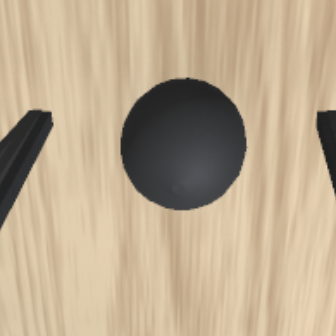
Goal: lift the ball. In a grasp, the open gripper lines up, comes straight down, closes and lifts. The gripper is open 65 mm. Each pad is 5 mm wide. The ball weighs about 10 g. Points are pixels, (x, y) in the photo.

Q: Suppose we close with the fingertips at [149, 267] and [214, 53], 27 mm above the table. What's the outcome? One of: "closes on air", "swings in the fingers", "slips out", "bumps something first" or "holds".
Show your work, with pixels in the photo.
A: Way in: clear.
The fingers overlap it by 5 mm from their tips.
They meet a corner or a slope.
That's too steep for friction to hold.
Answer: slips out
